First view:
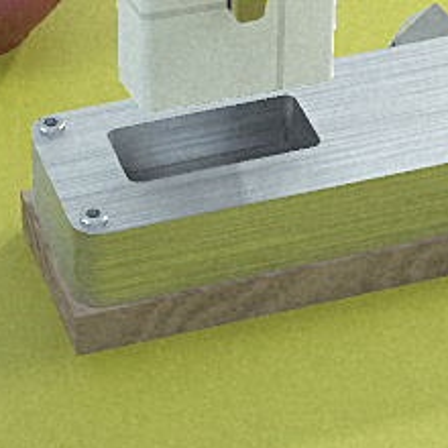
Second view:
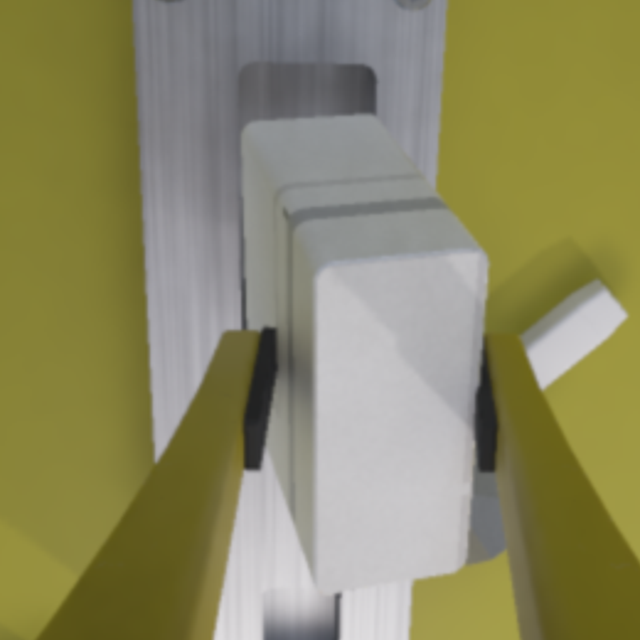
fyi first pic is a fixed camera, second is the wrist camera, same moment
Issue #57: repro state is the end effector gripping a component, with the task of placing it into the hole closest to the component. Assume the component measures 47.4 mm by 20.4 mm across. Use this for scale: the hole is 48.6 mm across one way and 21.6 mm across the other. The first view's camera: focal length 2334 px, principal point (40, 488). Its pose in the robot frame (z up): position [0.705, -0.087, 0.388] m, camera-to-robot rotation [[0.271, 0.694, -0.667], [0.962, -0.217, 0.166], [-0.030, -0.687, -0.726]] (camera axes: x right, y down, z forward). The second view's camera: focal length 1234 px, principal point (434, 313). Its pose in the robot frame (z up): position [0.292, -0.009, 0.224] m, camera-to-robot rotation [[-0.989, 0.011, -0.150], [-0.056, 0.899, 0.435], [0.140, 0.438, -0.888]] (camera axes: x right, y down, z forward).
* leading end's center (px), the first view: (225, 79)
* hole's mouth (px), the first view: (213, 138)
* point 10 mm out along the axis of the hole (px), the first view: (214, 104)
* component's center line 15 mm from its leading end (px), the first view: (225, 20)
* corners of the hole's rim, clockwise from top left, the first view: (104, 130), (292, 93), (323, 145), (130, 184)
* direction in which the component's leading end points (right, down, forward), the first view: [0.04, 0.80, 0.59]
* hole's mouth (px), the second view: (306, 210)
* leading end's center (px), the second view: (312, 266)
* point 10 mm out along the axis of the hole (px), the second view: (309, 233)
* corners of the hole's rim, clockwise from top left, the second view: (237, 61), (377, 64), (367, 341), (241, 343)
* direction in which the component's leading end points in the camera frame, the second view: [-0.31, -0.47, 0.83]
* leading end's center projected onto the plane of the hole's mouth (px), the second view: (306, 224)
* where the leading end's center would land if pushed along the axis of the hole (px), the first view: (223, 135)

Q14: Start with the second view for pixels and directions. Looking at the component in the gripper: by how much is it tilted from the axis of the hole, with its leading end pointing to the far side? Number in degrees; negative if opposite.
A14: -4

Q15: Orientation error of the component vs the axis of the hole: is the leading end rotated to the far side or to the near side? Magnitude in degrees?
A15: near side, 4°

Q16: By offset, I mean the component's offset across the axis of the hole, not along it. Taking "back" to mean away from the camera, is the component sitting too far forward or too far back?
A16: too far back

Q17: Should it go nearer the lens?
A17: Yes

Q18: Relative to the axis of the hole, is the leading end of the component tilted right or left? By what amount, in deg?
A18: left, 9°

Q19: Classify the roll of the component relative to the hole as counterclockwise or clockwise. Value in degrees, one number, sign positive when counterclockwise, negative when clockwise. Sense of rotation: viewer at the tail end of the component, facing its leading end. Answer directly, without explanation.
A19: 1

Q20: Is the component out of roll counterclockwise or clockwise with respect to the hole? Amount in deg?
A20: counterclockwise, 1°

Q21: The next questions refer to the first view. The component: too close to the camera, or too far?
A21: Too far

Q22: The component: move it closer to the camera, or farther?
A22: Closer
